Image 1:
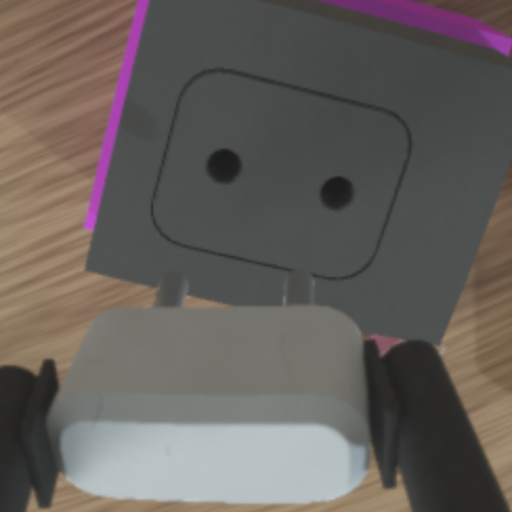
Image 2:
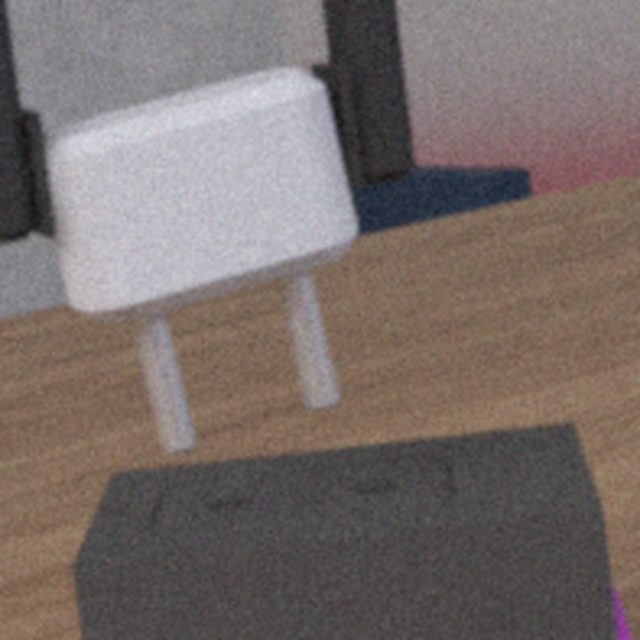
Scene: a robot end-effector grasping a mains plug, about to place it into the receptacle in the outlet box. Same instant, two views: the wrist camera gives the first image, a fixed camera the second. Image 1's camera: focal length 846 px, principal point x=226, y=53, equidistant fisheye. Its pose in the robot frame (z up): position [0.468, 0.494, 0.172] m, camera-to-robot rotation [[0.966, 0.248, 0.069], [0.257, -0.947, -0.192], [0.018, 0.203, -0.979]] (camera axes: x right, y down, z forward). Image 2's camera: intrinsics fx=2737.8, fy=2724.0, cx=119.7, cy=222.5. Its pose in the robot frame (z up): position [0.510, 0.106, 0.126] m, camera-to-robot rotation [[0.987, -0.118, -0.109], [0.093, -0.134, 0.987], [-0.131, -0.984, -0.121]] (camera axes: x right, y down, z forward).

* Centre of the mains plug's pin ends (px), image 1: x=236, y=281
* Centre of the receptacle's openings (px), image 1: x=281, y=179
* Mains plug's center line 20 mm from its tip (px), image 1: x=223, y=355
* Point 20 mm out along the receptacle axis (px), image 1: x=292, y=229
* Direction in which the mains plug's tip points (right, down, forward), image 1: [0.10, -0.24, 0.97]
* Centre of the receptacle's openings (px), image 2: x=302, y=495
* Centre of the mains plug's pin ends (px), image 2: x=253, y=427
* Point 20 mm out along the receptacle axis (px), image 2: x=282, y=344
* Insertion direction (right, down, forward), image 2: [0.13, 0.98, 0.12]
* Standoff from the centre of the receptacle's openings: 12.4 mm
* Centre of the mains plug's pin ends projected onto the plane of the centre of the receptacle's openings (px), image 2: x=265, y=524
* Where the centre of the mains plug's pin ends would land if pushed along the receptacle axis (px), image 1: x=234, y=247

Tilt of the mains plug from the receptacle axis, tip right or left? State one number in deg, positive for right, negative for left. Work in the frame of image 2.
+6

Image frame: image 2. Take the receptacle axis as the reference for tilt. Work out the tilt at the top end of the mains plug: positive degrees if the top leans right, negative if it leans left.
-6°

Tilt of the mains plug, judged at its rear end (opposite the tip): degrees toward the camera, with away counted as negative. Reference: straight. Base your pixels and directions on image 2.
3°

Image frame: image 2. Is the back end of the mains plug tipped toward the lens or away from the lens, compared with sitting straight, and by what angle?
Toward the lens, 3°

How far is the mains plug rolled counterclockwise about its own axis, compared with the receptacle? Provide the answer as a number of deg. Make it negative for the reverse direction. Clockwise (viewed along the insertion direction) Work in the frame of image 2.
+19

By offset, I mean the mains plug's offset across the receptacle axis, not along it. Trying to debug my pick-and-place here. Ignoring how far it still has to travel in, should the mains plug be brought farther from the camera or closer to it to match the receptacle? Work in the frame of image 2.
Farther

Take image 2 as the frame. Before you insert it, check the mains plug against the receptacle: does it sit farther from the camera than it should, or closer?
Closer

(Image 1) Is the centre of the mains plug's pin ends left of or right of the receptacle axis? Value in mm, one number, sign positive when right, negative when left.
-9.1

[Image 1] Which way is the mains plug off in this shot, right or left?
It's off to the left.
